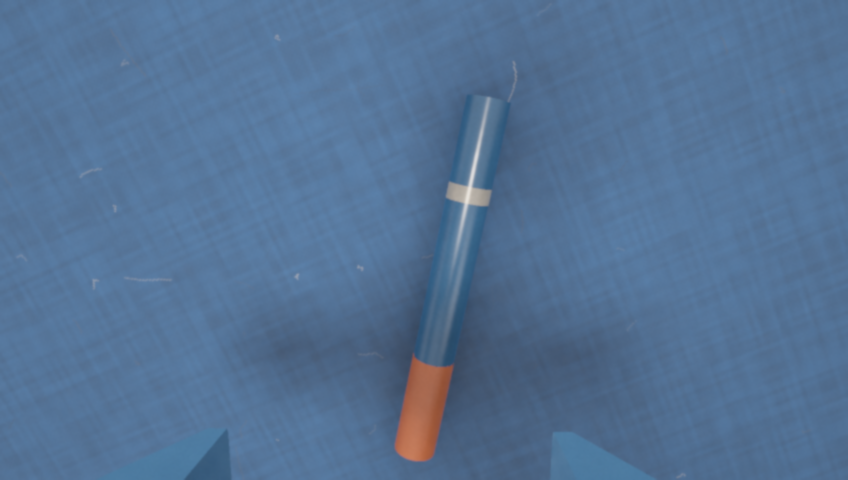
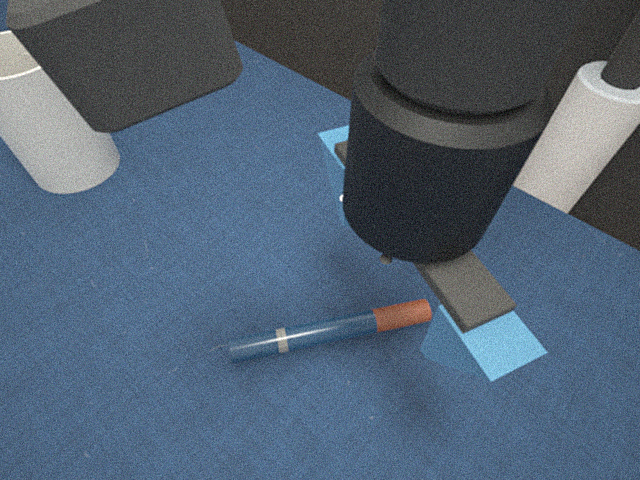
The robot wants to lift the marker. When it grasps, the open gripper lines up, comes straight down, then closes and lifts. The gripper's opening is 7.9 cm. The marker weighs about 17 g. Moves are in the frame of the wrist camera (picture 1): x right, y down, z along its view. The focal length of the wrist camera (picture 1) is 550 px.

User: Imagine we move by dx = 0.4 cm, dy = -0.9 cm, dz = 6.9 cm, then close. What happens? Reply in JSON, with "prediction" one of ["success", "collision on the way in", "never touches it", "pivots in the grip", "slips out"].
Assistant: {"prediction": "never touches it"}

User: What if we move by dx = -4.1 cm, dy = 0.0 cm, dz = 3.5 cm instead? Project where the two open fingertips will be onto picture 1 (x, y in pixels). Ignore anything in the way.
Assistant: (138, 411) and (392, 414)

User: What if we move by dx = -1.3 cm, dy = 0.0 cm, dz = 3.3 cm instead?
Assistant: (225, 414) and (483, 416)

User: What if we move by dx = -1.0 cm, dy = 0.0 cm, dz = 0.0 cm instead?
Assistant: (189, 458) and (510, 461)

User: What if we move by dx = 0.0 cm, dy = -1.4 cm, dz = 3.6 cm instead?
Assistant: (270, 365) and (524, 367)

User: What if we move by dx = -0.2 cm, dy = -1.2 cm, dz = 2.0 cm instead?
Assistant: (248, 386) and (528, 389)

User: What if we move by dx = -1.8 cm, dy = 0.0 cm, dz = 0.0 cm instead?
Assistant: (157, 456) and (478, 460)
